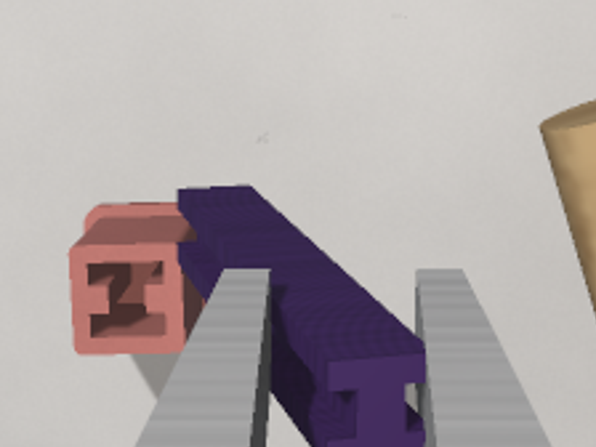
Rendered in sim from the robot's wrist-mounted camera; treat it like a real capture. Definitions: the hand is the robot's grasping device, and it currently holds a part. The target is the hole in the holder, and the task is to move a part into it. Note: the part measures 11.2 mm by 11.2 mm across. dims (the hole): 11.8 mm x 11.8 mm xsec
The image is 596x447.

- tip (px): (213, 223)
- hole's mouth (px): (126, 299)
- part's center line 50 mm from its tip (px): (302, 322)
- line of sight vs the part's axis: 18°
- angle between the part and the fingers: 20°
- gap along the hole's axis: 4.6 mm
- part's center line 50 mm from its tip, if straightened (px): (162, 312)
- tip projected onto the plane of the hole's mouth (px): (217, 216)
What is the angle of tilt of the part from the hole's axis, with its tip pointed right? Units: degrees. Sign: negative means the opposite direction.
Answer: -19
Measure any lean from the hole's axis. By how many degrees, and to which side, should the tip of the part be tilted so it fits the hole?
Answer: 19° to the right
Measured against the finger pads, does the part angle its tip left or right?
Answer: left
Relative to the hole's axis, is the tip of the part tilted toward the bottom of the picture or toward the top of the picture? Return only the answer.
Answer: up
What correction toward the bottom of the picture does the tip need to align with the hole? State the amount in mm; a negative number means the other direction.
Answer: 13.1
